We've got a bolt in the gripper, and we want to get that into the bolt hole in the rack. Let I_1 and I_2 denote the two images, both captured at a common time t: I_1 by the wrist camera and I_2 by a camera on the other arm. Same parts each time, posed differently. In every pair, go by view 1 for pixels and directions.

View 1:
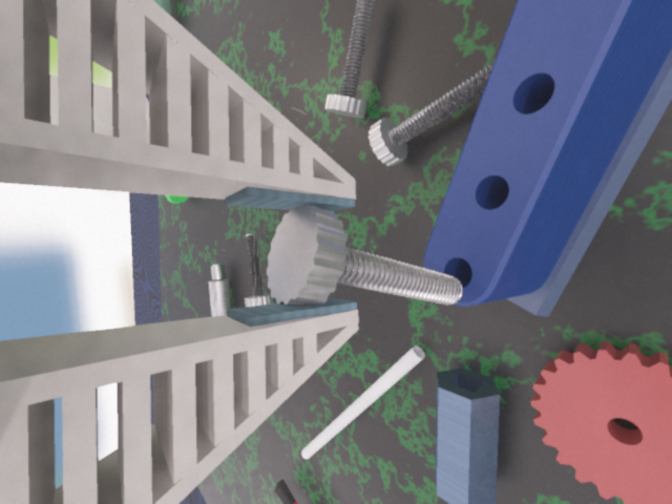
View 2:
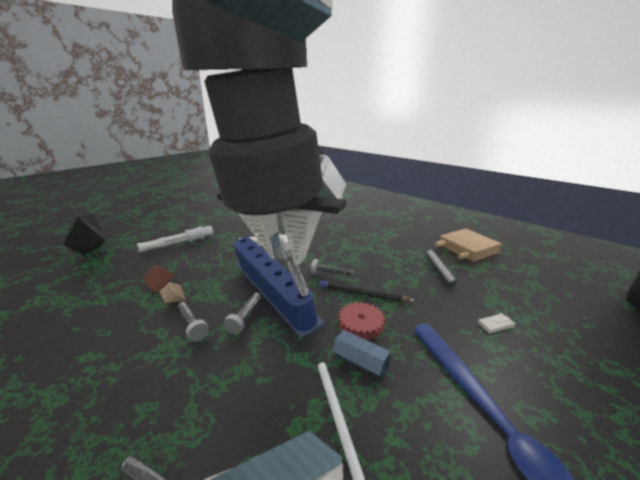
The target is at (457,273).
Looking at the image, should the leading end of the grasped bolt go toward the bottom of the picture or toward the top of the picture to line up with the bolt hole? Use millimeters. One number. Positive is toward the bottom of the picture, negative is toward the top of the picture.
-5

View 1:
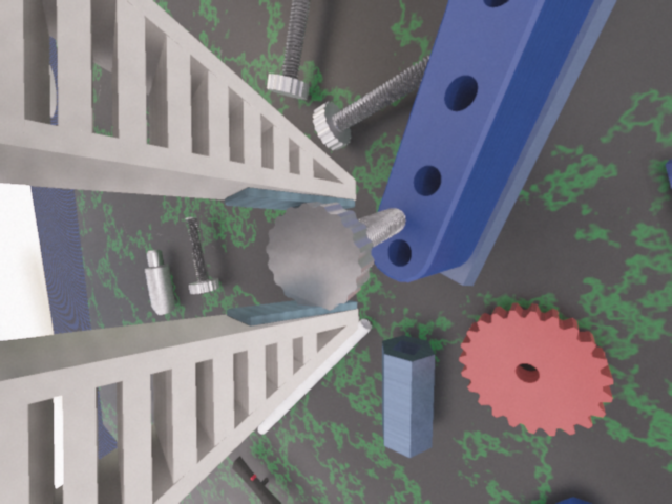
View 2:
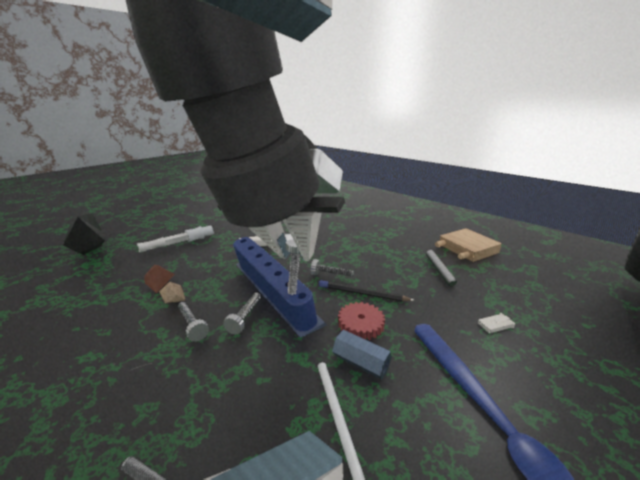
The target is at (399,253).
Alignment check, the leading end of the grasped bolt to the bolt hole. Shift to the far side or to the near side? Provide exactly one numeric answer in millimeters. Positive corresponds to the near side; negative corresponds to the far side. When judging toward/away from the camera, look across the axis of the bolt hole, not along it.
0
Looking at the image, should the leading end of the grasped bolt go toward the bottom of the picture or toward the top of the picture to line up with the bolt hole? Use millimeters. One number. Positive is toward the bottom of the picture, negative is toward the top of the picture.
10
